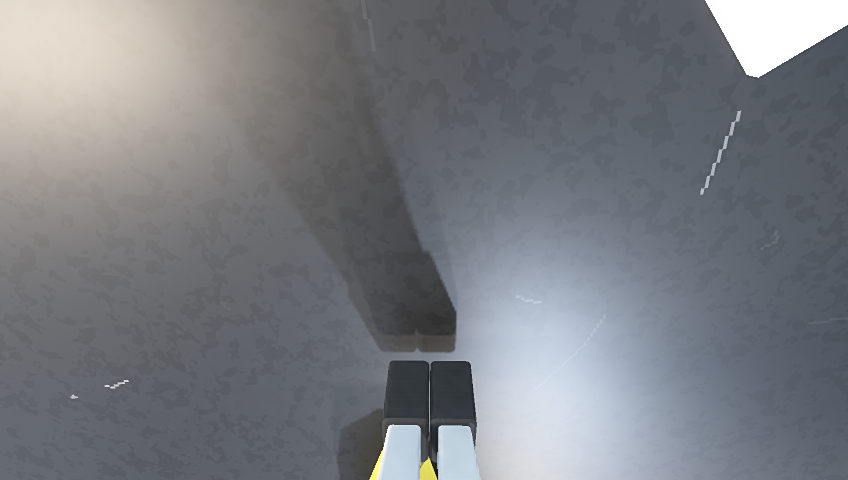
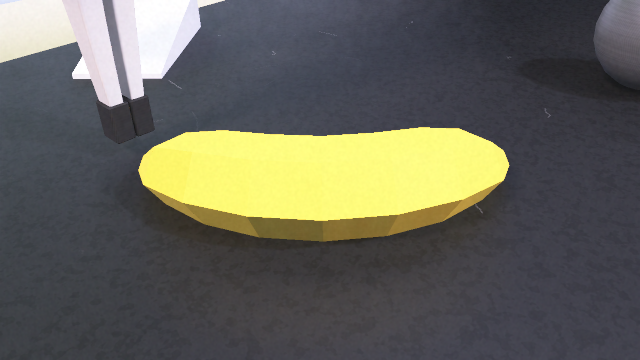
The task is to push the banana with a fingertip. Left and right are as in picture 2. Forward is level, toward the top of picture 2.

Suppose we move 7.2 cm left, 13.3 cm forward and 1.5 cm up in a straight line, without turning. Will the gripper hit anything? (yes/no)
no
